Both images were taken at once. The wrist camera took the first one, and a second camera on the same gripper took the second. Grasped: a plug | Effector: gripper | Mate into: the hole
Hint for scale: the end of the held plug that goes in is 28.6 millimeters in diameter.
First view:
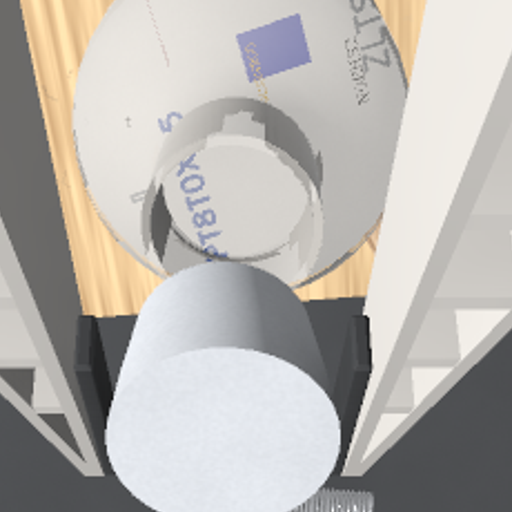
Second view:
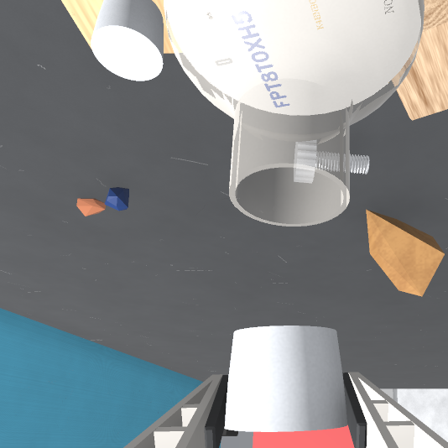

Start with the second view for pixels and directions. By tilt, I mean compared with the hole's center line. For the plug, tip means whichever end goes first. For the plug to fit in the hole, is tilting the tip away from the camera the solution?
Yes
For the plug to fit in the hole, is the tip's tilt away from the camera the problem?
No
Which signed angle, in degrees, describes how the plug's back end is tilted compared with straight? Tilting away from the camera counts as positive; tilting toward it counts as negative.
+7°
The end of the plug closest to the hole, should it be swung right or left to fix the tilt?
It should be swung right.
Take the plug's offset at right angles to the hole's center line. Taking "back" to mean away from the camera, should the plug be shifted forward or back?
forward
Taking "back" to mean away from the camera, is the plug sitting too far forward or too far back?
too far back
